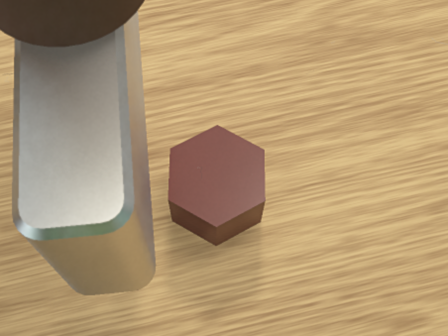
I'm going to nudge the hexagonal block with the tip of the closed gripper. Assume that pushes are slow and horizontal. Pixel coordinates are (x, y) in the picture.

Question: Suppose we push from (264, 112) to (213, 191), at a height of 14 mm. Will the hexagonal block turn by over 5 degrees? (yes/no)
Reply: no

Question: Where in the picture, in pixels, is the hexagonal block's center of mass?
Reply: (216, 186)

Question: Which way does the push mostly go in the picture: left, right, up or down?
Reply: down
